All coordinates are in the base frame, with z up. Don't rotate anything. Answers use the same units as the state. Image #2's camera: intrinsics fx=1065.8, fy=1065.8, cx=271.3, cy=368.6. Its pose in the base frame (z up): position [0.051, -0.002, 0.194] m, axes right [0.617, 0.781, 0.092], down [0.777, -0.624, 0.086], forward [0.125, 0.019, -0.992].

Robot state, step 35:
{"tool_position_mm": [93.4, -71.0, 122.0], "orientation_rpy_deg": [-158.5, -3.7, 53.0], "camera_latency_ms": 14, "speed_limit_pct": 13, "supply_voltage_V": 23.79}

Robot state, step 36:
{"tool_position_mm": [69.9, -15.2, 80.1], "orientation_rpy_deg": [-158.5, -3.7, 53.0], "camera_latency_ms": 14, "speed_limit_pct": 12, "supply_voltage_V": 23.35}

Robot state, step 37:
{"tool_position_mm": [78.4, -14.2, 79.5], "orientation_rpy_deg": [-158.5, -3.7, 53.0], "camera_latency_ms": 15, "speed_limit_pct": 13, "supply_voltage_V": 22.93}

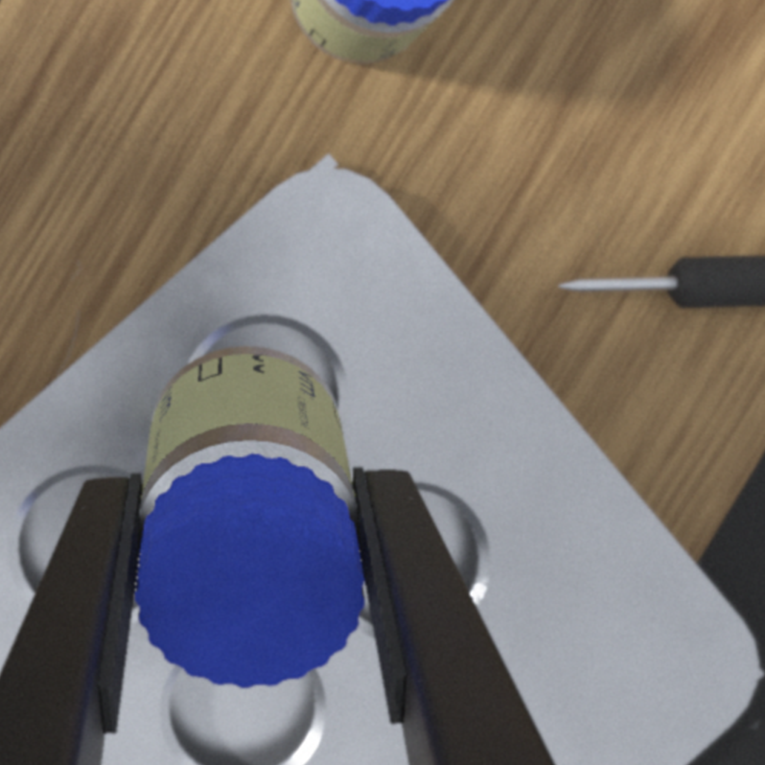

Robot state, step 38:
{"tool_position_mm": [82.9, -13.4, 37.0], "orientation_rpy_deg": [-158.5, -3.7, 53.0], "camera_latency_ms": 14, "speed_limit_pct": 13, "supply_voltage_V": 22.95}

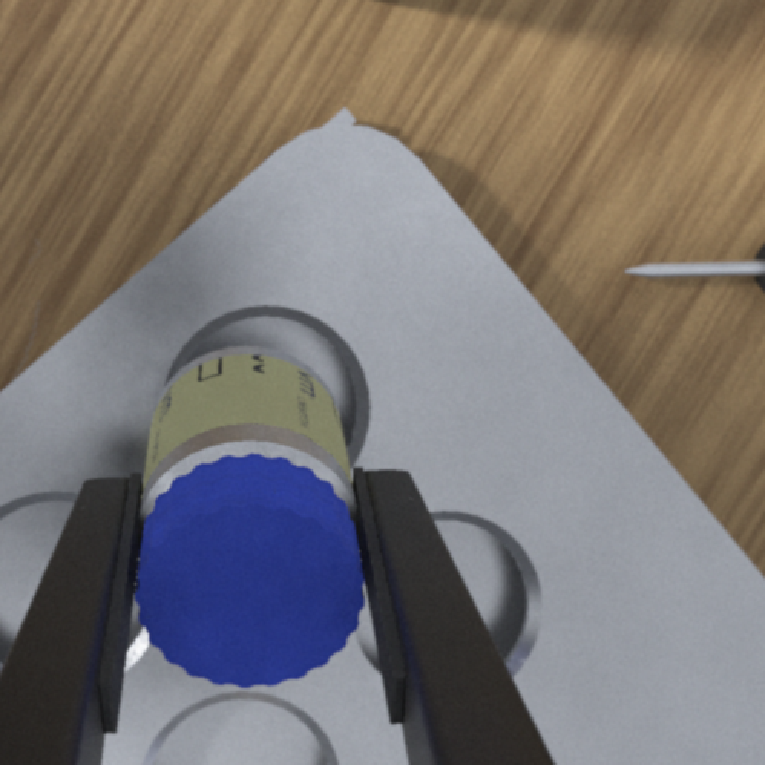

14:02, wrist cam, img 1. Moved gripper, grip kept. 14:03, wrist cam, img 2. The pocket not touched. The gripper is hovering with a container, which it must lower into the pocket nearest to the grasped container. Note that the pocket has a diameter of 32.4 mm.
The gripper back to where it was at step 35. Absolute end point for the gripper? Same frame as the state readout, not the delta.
[93.4, -71.0, 122.0]
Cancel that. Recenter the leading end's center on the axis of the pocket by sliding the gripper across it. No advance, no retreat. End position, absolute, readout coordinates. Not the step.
[83.9, -9.2, 37.0]
